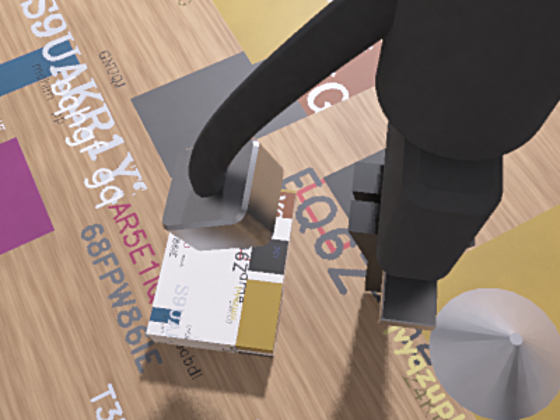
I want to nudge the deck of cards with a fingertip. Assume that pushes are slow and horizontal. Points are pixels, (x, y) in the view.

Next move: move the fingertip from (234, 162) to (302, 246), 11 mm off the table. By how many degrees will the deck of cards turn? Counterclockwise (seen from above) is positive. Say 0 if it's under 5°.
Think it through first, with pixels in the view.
In the view, it goes mostly down.
The center of mass is at (226, 264).
The push's line passes right of the center of mass.
Pushing down, right of the center of mass, turns it clockwise.
Answer: -33
